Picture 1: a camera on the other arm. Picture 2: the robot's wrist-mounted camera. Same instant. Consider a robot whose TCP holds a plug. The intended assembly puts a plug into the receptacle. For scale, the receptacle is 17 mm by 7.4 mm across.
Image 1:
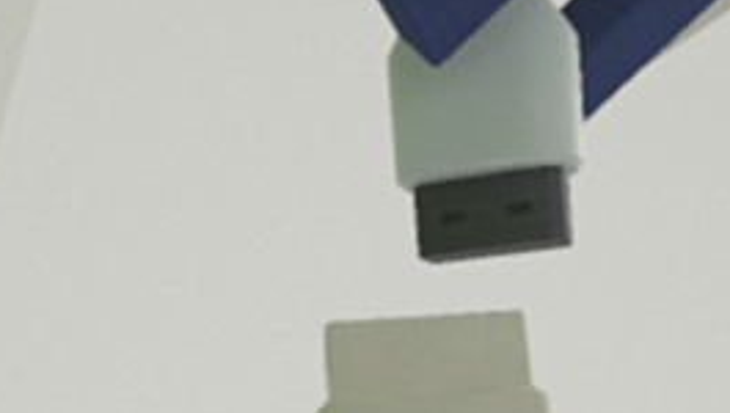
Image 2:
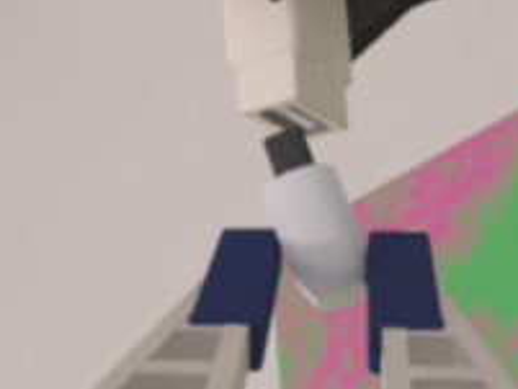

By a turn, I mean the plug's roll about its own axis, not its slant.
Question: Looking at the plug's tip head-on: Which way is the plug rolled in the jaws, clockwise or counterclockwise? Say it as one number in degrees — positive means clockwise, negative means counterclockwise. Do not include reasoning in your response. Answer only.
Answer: 5
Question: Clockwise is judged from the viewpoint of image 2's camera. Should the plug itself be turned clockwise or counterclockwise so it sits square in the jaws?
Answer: Clockwise
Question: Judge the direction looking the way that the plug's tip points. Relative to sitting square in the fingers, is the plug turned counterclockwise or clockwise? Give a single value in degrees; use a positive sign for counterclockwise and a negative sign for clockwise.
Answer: 5
